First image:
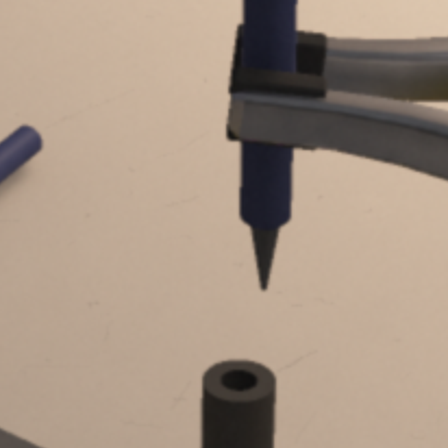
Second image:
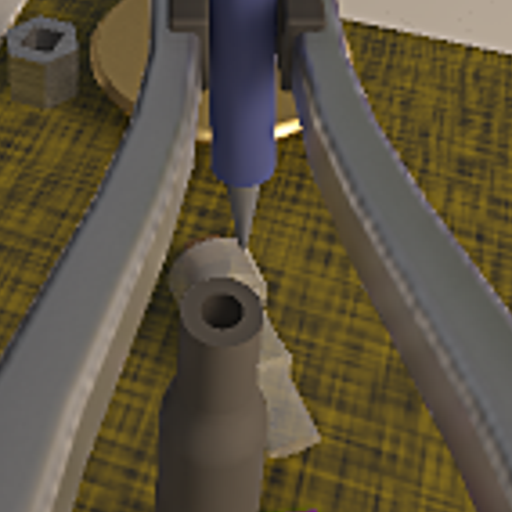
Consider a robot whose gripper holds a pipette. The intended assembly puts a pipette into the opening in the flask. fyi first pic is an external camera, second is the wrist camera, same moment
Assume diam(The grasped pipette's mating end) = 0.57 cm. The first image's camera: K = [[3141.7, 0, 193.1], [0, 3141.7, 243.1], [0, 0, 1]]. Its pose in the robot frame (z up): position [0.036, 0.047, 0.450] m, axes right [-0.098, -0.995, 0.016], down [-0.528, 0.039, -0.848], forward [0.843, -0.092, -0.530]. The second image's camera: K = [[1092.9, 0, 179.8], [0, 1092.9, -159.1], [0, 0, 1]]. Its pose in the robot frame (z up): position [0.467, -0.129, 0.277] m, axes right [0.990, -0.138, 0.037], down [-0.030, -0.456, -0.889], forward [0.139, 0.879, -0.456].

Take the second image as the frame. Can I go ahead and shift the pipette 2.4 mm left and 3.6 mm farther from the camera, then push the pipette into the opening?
No. Swing the pipette's top 4° right, pivoting on its leading end. Then make that move, and slide it straight in.
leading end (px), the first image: (263, 288)
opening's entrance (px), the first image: (239, 380)
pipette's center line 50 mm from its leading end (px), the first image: (269, 47)
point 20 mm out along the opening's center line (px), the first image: (241, 286)
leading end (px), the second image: (242, 246)
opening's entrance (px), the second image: (221, 310)
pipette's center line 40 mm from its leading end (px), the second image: (242, 24)
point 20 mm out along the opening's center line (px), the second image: (229, 218)
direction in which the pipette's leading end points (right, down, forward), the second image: [0.03, 0.89, 0.45]
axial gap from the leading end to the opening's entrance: 18.3 mm
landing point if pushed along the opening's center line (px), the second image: (235, 331)
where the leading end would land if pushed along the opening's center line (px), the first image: (261, 374)
